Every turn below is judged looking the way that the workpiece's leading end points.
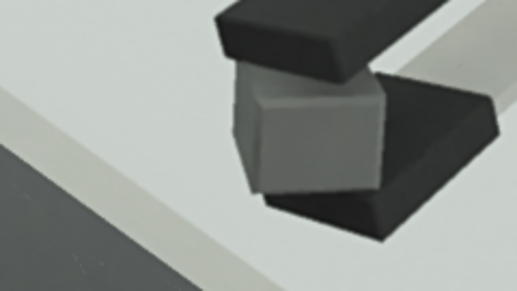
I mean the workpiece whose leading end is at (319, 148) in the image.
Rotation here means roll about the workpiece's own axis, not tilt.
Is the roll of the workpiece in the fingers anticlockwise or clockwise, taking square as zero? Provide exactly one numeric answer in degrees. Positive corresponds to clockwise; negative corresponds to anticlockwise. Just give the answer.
-17
